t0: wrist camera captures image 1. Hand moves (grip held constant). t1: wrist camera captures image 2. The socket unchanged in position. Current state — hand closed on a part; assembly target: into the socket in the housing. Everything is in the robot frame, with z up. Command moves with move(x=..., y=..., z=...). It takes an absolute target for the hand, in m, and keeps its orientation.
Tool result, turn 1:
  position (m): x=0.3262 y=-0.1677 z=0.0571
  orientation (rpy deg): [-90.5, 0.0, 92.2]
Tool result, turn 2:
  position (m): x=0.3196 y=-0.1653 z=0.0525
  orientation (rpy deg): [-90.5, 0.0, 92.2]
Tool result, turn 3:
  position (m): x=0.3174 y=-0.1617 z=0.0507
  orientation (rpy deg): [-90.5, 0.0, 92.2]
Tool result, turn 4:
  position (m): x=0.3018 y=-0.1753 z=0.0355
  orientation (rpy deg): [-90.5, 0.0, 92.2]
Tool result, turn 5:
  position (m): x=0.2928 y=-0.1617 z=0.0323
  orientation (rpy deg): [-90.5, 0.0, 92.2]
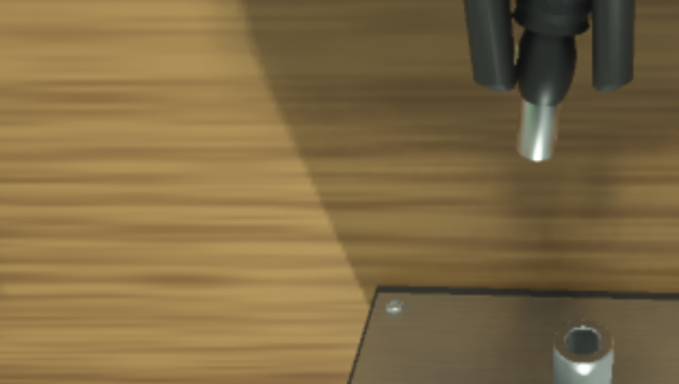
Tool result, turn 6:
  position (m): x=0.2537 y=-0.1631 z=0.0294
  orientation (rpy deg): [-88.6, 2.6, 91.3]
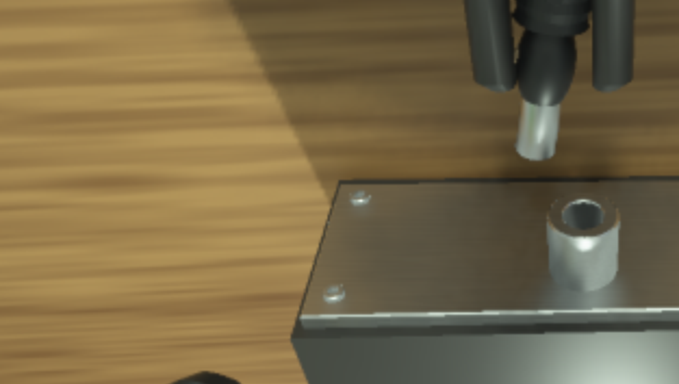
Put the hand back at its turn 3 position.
move(x=0.3174, y=-0.1617, z=0.0507)
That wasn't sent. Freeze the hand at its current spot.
move(x=0.2537, y=-0.1631, z=0.0294)
